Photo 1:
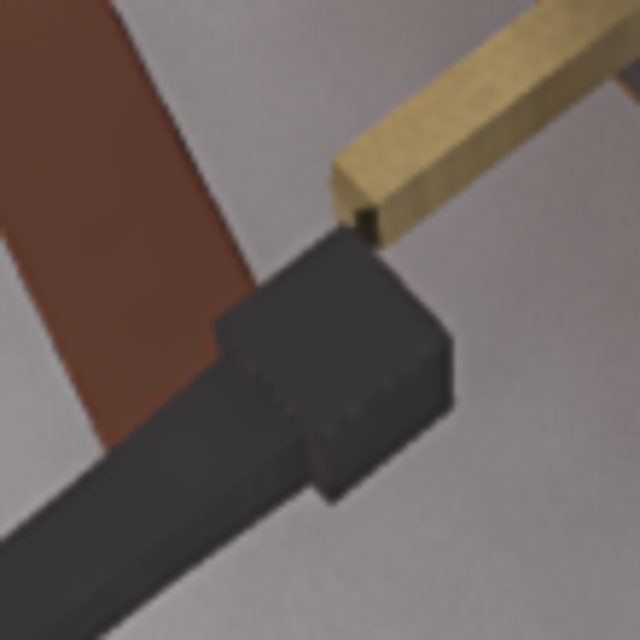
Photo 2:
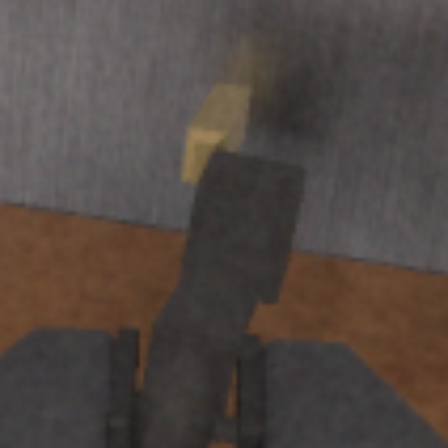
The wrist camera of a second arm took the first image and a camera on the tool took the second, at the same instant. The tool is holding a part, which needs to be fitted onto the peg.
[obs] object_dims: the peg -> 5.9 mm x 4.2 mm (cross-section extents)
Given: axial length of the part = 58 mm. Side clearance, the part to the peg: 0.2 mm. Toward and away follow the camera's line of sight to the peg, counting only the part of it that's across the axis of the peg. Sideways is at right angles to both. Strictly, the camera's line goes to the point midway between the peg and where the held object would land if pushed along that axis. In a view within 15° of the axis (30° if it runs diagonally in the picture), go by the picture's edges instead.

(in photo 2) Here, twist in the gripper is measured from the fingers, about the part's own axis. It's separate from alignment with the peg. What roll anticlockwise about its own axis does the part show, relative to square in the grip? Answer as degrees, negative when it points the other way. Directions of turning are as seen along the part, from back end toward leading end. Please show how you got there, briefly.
Across its leading end, its midline runs from (202, 200) to (297, 220)
Square in the fingers, that would run from (201, 206) to (298, 214)
So it's rolled about 8° clockwise
Answer: -8

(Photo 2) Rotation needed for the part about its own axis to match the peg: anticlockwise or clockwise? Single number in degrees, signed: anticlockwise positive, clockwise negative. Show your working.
Across its leading end, its midline runs from (202, 200) to (297, 220)
Matched to the peg, that would run from (201, 202) to (298, 217)
So it's rolled about 3° clockwise
Answer: 3

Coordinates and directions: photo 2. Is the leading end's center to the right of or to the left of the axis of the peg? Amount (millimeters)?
Right, 6.5 mm

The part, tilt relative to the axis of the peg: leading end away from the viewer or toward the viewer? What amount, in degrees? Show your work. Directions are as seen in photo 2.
If it were straight, the part would be seen about 17° from end-on
It's seen about 19° from end-on
Its back end leans 19 - 17 = 2° away from the viewer, so its leading end points toward the viewer
Answer: Toward, 2 degrees

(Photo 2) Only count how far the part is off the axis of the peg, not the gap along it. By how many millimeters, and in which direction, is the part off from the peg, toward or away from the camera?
2.9 mm away from the camera
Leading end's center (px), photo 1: (402, 314)
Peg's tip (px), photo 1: (343, 215)
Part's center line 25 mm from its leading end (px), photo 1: (75, 571)
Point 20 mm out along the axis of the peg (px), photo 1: (76, 416)
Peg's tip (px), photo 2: (203, 160)
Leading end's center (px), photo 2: (249, 210)
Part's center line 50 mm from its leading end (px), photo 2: (178, 406)
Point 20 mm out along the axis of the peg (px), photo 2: (175, 213)
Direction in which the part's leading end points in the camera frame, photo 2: [0.25, -0.30, 0.92]
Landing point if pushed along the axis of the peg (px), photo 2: (249, 209)
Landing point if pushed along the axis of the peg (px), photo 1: (406, 311)
